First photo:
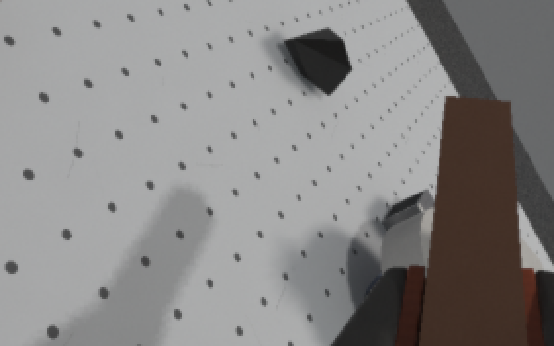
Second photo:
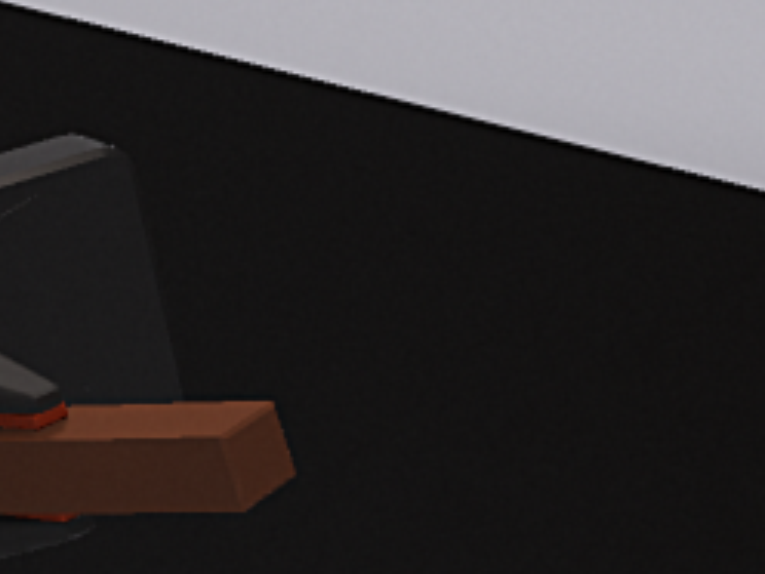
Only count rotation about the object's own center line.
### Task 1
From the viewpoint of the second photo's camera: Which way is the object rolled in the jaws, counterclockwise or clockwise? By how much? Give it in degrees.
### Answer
4 degrees counterclockwise

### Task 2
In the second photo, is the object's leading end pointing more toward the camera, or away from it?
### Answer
toward

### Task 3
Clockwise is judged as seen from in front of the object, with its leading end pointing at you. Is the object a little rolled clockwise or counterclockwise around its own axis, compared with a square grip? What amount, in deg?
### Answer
4 degrees counterclockwise

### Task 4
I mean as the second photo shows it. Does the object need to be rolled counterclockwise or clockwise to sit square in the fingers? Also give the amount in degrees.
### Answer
4 degrees clockwise
